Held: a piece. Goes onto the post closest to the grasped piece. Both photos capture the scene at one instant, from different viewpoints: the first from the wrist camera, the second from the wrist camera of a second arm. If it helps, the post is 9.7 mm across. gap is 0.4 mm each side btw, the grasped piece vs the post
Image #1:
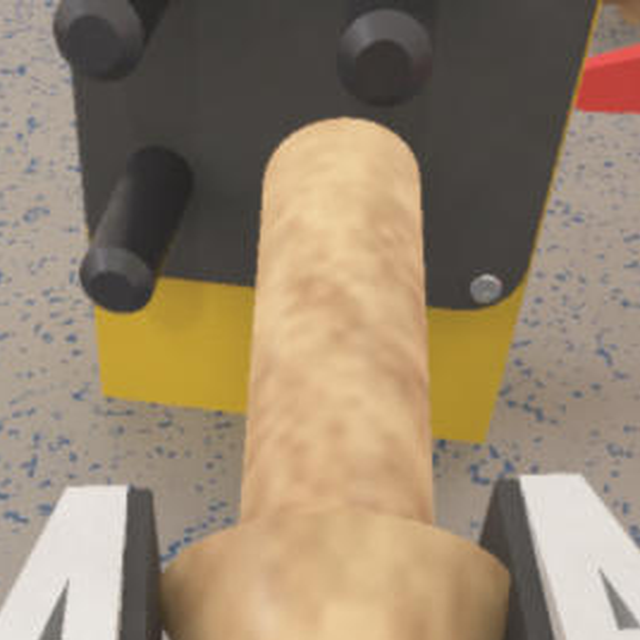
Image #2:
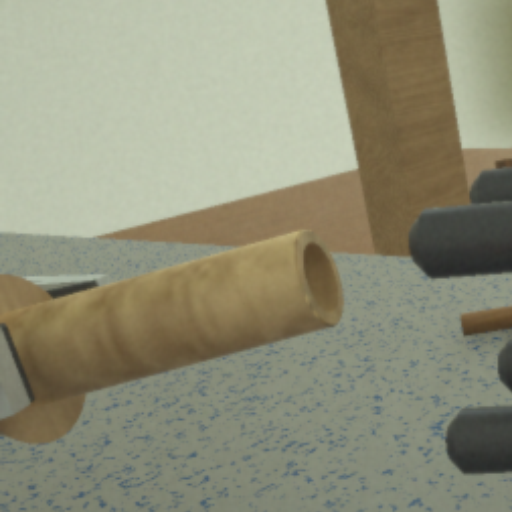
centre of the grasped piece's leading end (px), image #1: [341, 185]
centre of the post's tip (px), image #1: [382, 69]
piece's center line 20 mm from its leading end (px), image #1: [338, 342]
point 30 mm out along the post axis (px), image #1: [355, 229]
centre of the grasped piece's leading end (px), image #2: [321, 277]
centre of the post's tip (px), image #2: [416, 245]
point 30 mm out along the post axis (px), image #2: [214, 261]
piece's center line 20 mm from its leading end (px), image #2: [192, 313]
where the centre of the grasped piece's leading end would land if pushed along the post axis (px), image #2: [426, 269]
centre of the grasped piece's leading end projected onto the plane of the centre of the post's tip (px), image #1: [356, 107]
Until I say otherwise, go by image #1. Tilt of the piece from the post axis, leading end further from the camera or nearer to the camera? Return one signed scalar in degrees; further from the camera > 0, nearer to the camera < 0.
-9
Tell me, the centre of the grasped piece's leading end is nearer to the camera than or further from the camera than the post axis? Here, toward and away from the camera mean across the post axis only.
further
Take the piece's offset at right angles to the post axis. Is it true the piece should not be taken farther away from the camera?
Yes
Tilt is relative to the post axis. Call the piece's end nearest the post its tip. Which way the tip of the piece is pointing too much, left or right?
It points too much to the left.
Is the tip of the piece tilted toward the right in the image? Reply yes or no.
no
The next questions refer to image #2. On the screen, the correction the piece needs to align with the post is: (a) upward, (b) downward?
(a) upward
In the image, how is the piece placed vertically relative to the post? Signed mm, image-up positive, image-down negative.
-3.5 mm
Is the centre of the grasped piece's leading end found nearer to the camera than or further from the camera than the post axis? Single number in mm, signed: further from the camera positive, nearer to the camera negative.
3.1
